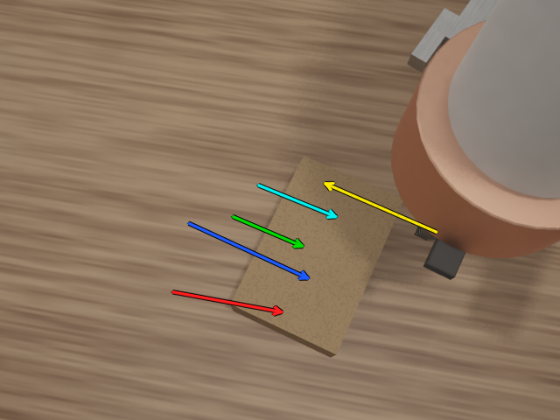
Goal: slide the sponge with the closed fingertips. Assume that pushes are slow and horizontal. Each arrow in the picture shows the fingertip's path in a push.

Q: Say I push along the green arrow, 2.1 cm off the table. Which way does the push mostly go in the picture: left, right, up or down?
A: right

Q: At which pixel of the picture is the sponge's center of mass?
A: (317, 256)

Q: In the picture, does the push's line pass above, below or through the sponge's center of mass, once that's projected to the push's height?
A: Through it

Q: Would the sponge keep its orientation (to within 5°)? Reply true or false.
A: true
